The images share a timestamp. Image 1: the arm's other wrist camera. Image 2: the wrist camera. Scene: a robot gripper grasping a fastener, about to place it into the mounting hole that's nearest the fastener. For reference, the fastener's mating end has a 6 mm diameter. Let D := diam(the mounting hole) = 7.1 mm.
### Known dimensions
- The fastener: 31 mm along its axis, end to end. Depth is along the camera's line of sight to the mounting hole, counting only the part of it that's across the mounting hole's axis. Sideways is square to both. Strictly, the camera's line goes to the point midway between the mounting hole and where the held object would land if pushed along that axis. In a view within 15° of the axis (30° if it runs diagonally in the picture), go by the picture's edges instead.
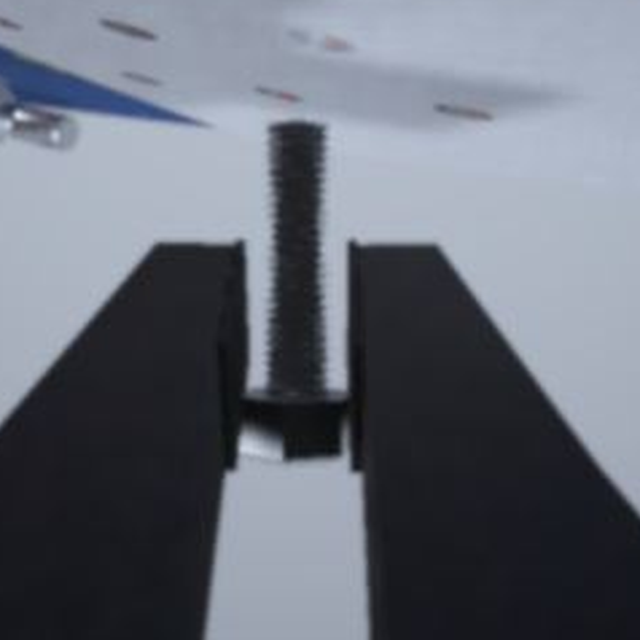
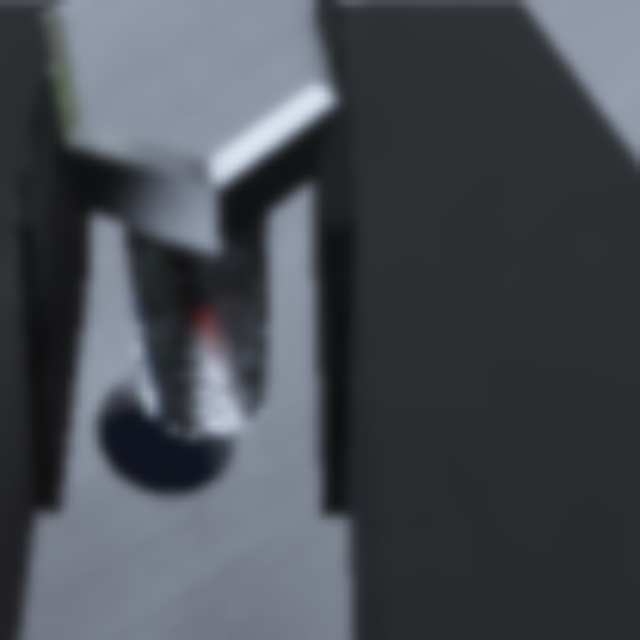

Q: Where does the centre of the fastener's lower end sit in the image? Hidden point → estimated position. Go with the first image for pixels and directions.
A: (297, 123)
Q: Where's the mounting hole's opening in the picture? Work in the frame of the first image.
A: (320, 41)
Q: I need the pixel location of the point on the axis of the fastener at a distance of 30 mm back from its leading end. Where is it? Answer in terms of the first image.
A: (296, 449)
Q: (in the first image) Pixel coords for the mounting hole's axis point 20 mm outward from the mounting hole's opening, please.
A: (271, 250)
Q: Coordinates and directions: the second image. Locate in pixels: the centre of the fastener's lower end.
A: (205, 385)
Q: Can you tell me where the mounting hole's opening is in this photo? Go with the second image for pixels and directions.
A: (165, 432)
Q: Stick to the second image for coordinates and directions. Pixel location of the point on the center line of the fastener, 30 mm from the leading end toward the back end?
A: (187, 55)
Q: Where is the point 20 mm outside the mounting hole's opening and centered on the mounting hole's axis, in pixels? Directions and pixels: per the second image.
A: (255, 267)
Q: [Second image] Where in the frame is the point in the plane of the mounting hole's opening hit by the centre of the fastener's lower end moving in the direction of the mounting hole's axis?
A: (172, 445)
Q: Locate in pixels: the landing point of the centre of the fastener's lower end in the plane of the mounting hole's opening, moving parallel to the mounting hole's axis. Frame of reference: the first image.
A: (317, 39)
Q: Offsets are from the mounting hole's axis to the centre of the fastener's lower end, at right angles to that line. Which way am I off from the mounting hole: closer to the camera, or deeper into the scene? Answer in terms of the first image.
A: Closer to the camera.
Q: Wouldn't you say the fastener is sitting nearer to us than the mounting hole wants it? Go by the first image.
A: Yes
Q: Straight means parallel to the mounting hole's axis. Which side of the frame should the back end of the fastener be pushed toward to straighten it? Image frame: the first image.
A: Left
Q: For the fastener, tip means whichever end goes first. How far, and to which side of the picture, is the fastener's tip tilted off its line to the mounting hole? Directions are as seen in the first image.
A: 13° to the left
